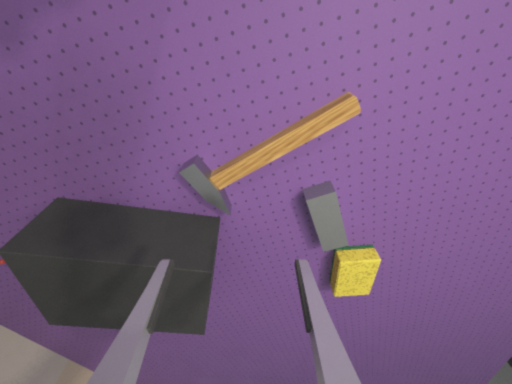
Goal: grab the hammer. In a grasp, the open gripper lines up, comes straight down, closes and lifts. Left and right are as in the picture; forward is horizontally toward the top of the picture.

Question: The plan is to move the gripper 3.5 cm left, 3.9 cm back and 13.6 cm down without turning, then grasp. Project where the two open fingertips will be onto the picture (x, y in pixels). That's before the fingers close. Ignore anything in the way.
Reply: [182, 187] and [245, 187]

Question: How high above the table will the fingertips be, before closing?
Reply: 1.1 cm

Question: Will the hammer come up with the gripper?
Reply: Yes

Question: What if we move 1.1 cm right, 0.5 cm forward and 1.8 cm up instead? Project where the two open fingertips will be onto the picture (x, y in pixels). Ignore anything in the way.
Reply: [183, 283] and [320, 282]

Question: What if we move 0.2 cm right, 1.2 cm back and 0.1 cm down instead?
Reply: [181, 272] and [295, 271]

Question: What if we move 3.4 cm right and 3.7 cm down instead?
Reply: [234, 219] and [333, 219]

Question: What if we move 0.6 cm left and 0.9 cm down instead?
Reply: [168, 250] and [282, 250]

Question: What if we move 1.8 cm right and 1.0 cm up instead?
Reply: [201, 275] and [328, 275]

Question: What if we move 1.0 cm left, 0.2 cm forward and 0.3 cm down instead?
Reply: [157, 256] and [277, 256]

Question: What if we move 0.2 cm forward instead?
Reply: [173, 259] and [294, 259]

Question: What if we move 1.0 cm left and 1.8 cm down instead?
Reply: [165, 240] and [275, 240]
